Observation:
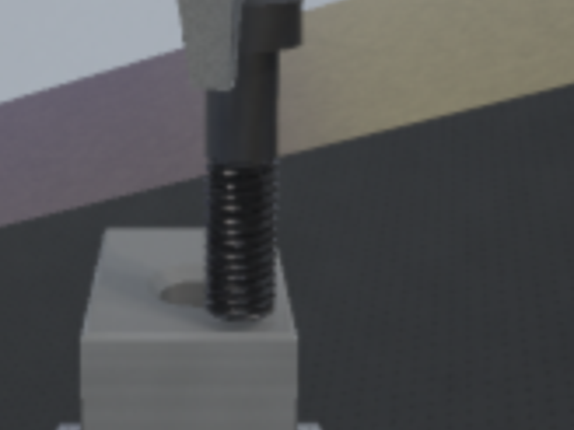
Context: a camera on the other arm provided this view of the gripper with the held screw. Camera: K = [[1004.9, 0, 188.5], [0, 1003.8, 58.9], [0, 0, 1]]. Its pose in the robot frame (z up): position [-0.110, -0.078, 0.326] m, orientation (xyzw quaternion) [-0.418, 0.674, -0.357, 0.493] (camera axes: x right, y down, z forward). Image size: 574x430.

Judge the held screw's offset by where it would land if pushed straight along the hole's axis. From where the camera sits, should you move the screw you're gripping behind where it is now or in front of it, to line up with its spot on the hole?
Behind
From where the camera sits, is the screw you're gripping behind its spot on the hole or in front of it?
In front
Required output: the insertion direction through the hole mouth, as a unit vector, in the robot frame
[-0.02, 0.37, -0.93]
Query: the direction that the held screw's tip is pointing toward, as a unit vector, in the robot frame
[-0.02, 0.37, -0.93]
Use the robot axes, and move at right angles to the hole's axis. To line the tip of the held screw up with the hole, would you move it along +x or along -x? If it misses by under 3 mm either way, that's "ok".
+x
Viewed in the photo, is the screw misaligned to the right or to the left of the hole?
Right
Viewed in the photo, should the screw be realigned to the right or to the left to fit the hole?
Left
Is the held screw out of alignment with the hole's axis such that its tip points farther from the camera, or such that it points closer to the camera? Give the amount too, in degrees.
0°
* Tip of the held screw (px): (239, 307)
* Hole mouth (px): (197, 284)
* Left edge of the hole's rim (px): (158, 283)
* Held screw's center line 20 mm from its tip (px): (241, 167)
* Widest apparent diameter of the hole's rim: 76 px
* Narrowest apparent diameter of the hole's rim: 32 px
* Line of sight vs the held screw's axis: 65°
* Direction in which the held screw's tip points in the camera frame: [0.00, 0.98, 0.20]
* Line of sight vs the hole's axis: 66°
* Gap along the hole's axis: 1.7 mm
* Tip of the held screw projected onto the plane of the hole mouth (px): (239, 318)
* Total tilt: 0°
